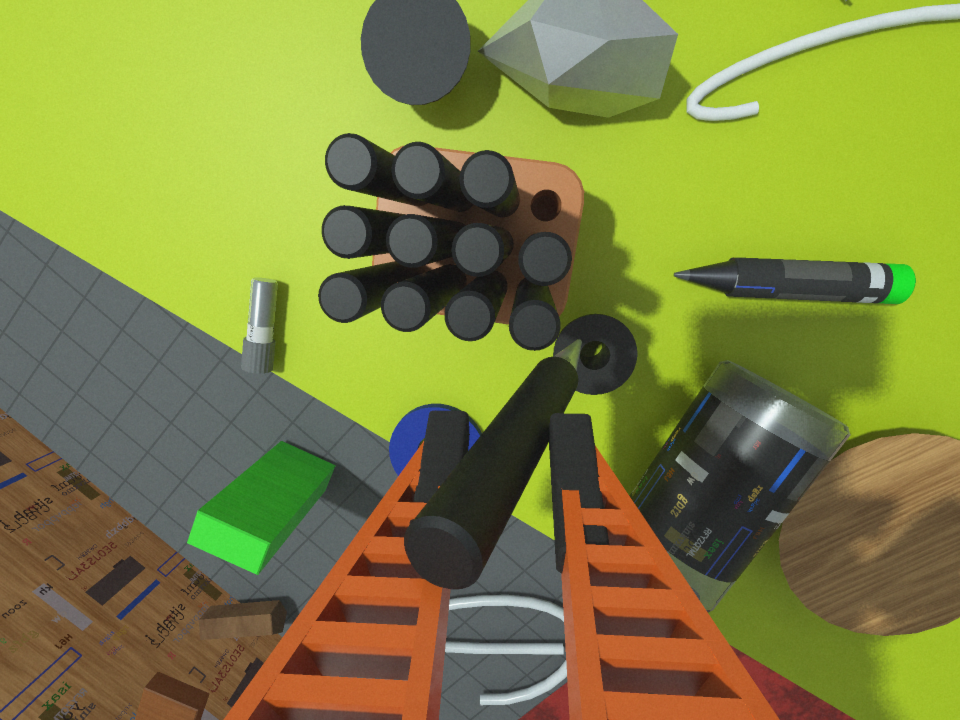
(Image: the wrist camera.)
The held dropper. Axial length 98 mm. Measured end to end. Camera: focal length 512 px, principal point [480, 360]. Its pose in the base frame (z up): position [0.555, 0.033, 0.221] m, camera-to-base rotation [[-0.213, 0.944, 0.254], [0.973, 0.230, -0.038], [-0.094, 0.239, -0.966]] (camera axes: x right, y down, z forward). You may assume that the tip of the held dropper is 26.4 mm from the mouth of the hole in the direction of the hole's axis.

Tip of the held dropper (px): [578, 342]
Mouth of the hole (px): [546, 205]
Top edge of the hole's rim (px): [546, 189]
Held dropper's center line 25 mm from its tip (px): [560, 369]
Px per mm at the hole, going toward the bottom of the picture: 3.2
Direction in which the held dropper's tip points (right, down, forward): [0.35, -0.31, 0.88]
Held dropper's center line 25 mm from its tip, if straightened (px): [588, 362]
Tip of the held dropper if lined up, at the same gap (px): [548, 200]
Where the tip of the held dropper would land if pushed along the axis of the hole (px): [571, 326]

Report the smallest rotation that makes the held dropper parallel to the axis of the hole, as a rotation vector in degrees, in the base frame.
[-14, -8, 0]

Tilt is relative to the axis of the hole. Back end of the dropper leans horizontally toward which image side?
Left

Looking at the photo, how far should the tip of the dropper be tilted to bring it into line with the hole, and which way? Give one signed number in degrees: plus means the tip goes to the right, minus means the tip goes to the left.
-15°

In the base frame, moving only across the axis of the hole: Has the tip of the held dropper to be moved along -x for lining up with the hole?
Yes

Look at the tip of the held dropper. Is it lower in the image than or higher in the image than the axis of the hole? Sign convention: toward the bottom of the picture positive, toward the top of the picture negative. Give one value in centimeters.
4.04

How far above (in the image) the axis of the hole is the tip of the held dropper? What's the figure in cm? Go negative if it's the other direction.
-4.04

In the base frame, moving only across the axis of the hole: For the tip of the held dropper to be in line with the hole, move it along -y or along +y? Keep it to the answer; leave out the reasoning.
-y

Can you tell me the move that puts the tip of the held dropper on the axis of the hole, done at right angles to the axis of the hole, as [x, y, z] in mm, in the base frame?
[-37.3, -18.5, 0.0]

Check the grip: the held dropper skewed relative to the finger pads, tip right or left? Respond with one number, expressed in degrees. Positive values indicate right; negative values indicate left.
17

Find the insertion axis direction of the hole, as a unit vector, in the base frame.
[0.00, 0.00, -1.00]

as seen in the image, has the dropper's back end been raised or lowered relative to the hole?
it's been lowered.
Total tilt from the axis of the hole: 16°
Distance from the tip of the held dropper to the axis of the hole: 4.17 cm
